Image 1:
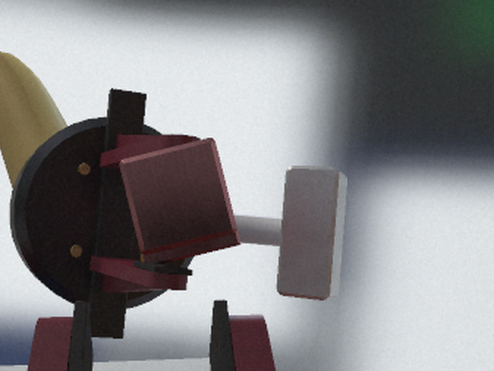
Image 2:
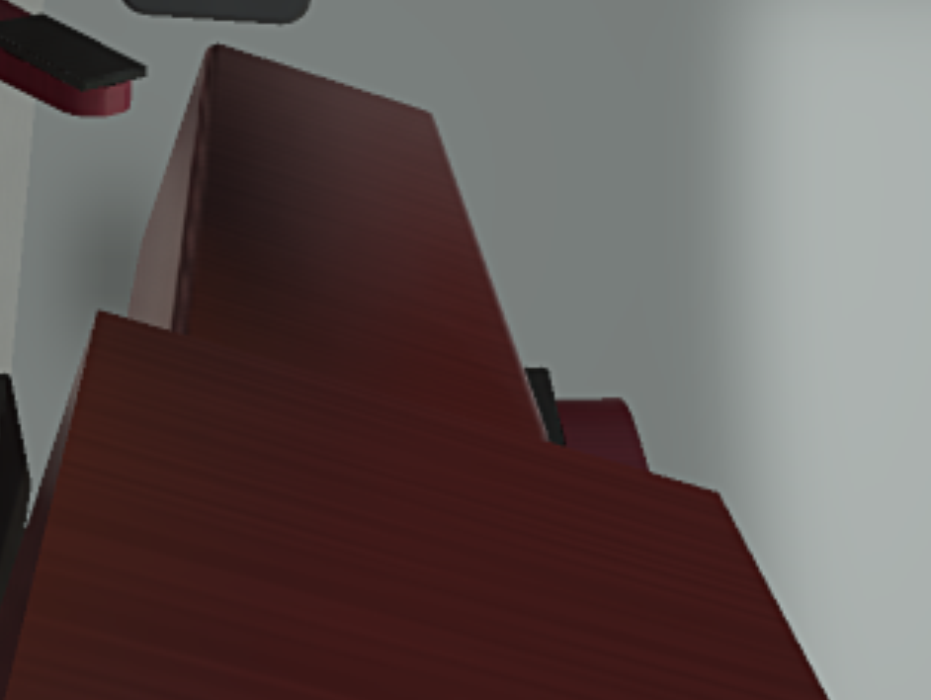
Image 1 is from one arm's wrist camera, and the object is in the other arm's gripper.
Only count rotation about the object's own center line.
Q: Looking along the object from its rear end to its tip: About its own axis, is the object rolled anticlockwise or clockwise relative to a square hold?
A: Clockwise
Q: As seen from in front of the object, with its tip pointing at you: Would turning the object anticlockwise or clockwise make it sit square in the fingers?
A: Clockwise
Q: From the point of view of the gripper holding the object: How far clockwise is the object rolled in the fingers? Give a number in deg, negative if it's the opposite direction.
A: 19
